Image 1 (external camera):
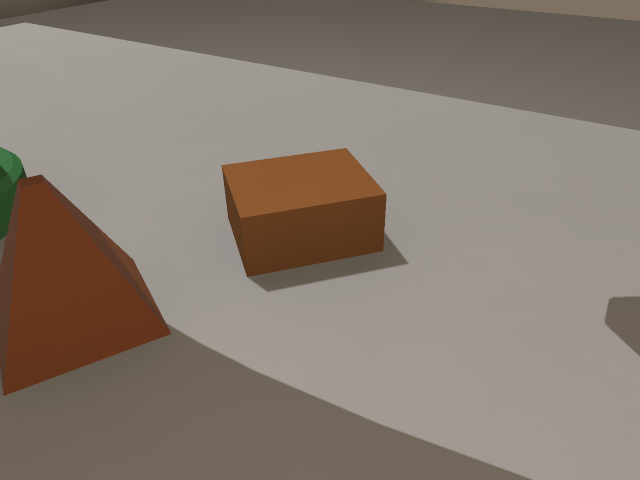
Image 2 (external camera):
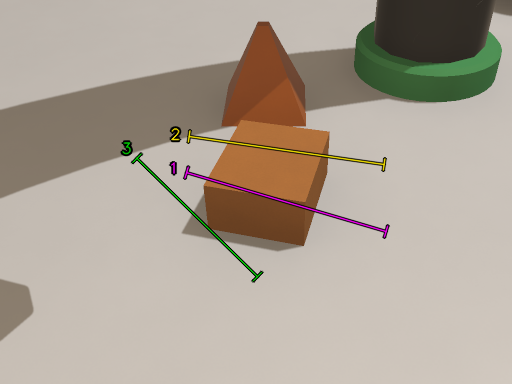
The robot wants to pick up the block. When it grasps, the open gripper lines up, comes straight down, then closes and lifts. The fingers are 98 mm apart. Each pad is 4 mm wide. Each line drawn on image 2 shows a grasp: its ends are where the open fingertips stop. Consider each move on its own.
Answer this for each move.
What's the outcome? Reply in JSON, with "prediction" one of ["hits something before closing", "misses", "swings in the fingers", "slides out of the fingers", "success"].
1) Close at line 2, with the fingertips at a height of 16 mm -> {"prediction": "success"}
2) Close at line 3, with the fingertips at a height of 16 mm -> {"prediction": "misses"}
